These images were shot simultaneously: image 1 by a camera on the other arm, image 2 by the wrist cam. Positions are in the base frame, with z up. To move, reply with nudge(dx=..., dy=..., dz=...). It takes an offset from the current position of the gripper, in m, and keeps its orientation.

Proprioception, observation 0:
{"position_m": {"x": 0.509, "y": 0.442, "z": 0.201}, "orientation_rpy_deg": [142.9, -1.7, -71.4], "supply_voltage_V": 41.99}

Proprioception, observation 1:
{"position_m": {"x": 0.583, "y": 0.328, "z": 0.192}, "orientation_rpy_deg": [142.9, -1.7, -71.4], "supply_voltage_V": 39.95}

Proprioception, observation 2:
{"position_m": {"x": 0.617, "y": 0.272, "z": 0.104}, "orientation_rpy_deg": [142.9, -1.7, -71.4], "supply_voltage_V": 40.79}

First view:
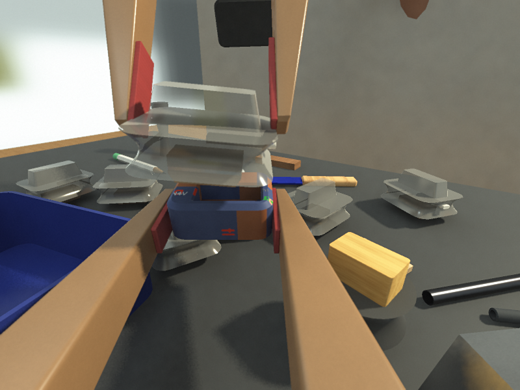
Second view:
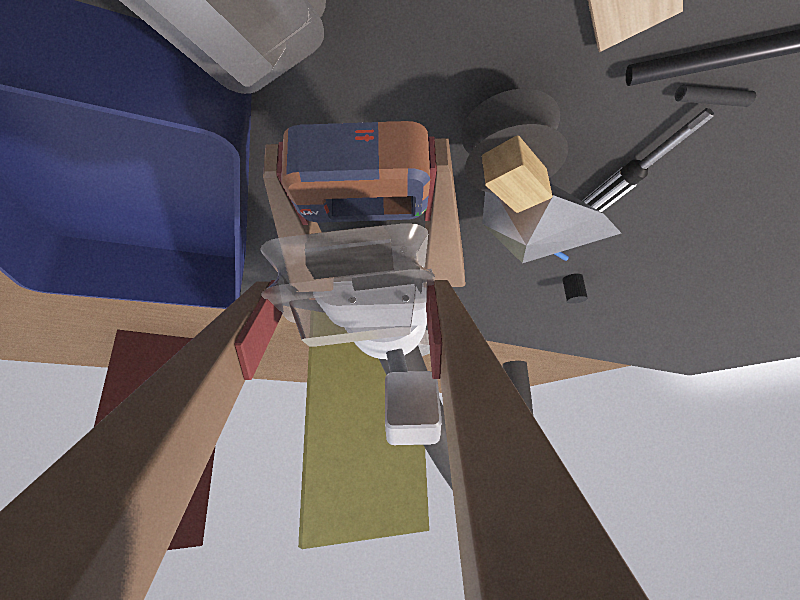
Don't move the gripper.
nudge(dx=0.000, dy=0.000, dz=0.000)
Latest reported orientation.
[142.9, -1.7, -71.4]
